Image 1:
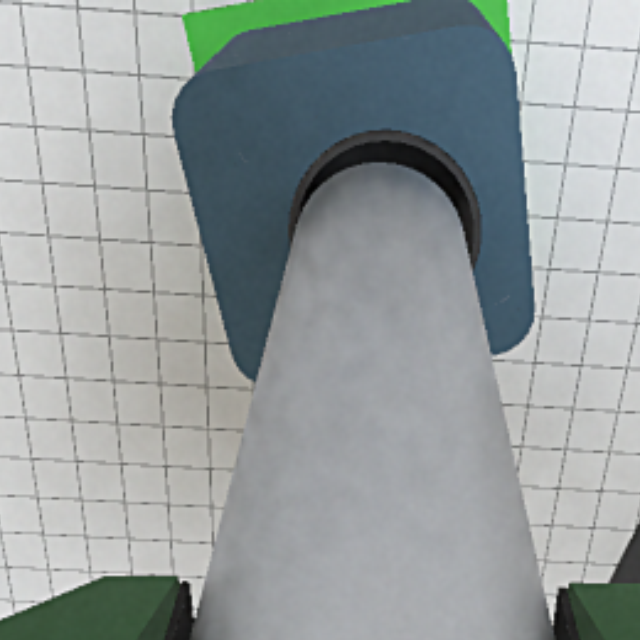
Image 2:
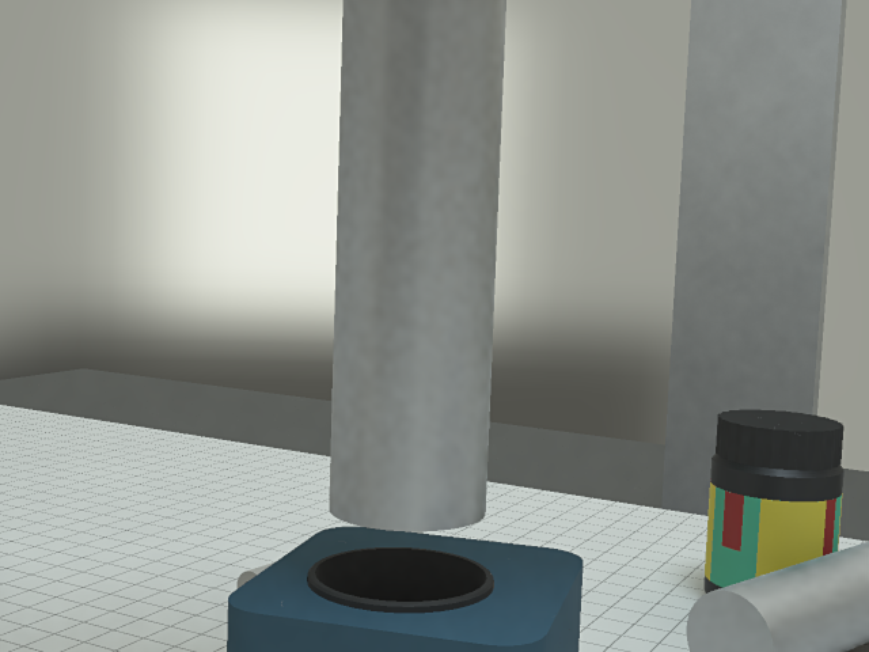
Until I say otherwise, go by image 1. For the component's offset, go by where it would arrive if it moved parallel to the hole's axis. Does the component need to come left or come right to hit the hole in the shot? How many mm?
Right, 0.9 mm
